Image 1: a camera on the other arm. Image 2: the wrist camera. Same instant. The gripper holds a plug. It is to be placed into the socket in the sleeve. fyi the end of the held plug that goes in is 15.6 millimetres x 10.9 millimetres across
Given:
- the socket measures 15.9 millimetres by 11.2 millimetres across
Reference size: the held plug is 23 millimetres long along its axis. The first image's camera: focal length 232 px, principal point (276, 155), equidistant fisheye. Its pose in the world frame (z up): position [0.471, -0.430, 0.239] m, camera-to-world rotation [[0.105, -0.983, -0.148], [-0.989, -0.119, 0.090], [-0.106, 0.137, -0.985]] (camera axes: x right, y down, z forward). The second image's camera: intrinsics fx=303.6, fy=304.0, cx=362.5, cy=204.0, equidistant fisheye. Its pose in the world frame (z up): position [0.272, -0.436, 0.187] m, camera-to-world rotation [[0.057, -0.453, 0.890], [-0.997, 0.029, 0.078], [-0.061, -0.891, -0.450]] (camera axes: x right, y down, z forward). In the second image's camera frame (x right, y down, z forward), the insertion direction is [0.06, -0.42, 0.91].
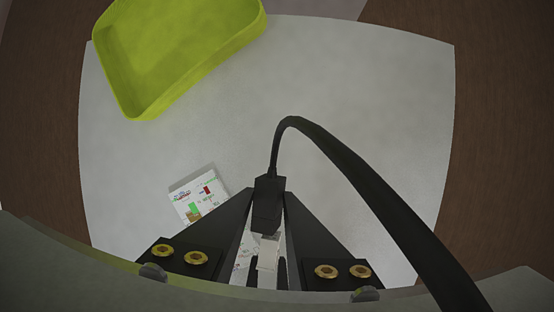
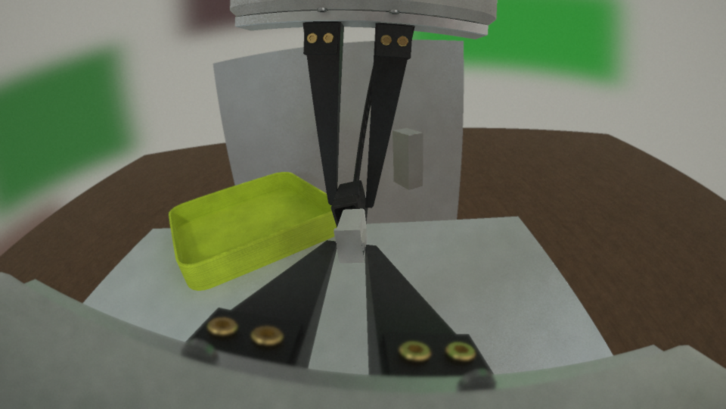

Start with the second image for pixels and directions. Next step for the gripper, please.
Twist the plug 8 degrees counterclockwise, as seen from its rear end. Move the plug 3.7 mm left and 1.4 mm away from the camera. Then guide it straight in.
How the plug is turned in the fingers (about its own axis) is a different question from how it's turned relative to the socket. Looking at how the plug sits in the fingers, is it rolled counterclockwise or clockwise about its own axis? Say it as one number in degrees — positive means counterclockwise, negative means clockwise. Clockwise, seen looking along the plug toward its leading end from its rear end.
12
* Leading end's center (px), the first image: (271, 234)
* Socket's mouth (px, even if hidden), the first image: (266, 228)
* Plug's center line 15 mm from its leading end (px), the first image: (268, 254)
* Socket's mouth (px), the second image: (348, 220)
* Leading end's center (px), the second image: (355, 222)
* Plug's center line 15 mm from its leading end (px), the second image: (351, 238)
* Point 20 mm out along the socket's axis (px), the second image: (343, 240)
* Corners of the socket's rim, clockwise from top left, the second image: (333, 209), (355, 204), (362, 231), (341, 235)
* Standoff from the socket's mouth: 3.5 mm
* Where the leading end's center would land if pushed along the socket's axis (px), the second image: (355, 219)
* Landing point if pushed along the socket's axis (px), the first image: (272, 229)
